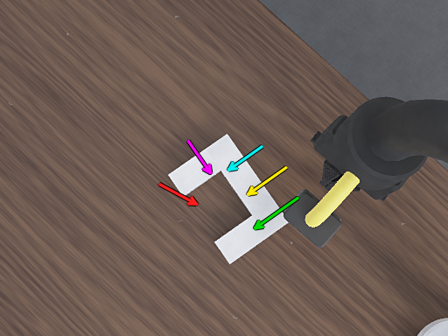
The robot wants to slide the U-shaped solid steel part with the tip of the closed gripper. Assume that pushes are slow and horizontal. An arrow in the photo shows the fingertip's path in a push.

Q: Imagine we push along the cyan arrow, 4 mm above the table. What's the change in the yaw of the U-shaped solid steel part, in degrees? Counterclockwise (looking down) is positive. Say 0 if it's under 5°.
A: 19
